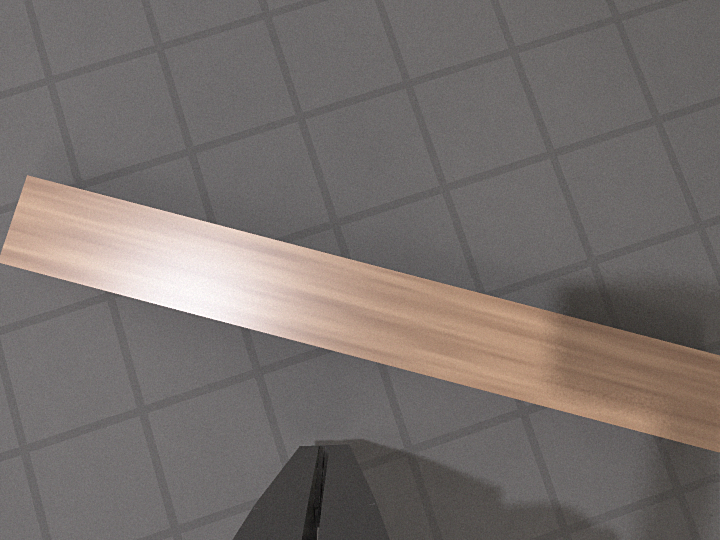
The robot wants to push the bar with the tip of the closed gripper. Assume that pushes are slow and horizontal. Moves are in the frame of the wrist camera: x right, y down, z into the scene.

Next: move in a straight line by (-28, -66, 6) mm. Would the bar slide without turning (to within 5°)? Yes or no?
No

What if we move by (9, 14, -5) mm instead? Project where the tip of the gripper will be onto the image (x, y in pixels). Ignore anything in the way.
(354, 509)

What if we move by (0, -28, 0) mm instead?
(325, 354)
